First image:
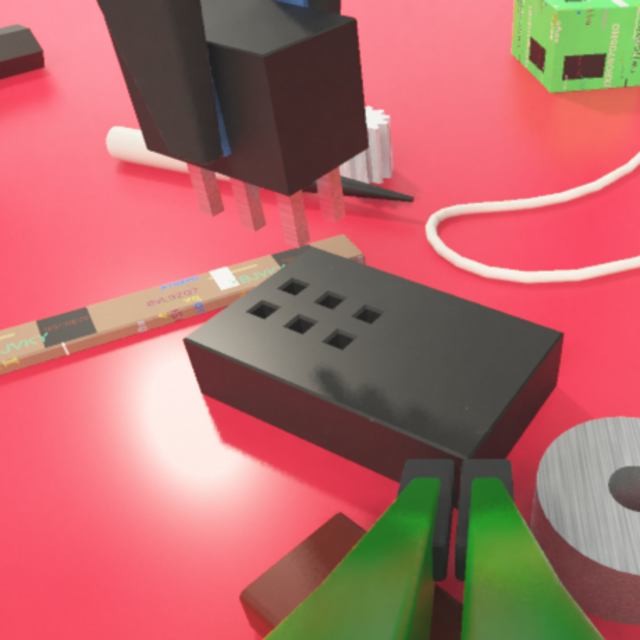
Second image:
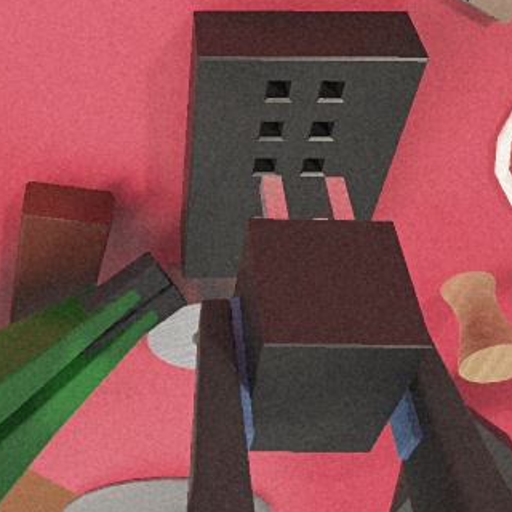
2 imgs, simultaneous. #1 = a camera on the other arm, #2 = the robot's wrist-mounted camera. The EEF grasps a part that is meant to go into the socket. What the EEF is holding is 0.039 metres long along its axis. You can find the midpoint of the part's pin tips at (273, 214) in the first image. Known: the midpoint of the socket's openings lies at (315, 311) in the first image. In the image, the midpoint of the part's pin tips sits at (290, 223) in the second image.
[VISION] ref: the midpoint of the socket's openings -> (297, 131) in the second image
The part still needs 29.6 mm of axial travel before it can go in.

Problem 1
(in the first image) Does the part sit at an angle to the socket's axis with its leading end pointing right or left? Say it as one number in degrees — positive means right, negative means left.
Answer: 1
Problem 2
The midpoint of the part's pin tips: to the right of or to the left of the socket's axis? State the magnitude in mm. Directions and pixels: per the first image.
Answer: 6 mm left
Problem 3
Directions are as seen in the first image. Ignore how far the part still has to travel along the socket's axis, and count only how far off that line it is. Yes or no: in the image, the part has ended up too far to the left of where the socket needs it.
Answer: Yes
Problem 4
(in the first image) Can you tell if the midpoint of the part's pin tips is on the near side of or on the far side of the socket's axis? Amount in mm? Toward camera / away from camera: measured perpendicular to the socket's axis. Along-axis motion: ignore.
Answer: 3 mm to the near side
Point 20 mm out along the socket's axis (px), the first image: (304, 242)
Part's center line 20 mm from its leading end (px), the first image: (254, 123)
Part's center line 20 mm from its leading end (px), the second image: (305, 307)
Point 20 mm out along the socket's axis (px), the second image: (312, 194)
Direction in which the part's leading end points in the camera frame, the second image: [-0.01, -0.71, 0.71]
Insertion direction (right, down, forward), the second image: [-0.02, -0.71, 0.71]
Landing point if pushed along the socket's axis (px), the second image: (271, 126)
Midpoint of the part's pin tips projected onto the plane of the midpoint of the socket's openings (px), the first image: (294, 322)
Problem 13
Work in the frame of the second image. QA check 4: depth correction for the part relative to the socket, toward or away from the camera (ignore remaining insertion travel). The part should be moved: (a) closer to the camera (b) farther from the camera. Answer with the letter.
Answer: b
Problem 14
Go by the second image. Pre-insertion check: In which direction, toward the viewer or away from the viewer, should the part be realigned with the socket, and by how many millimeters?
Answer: Away from the viewer, 3 mm
